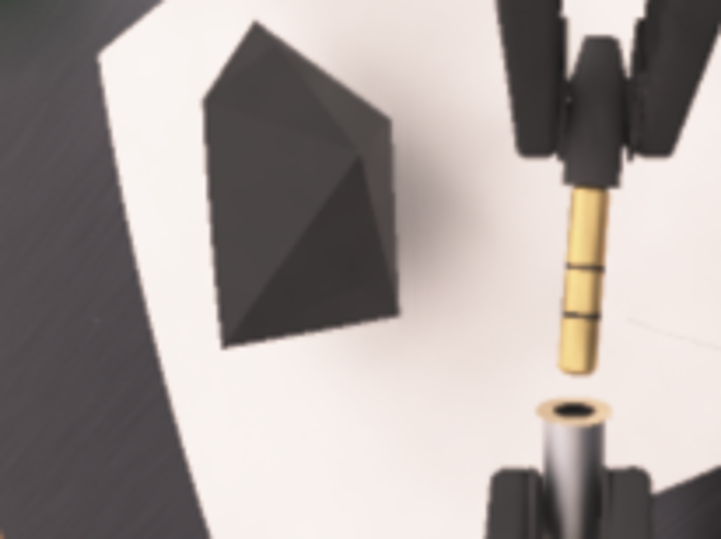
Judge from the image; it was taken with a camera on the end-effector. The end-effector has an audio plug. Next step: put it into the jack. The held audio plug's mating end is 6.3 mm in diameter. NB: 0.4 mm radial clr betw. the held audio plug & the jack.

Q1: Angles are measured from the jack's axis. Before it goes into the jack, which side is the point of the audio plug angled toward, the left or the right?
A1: It's angled toward the left.
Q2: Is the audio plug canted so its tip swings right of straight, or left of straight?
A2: Left
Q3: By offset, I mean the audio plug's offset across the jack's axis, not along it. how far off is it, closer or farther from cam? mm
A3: closer, 3.3 mm
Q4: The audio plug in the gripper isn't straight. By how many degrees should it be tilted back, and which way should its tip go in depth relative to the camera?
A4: 14.5°, tip away from the camera
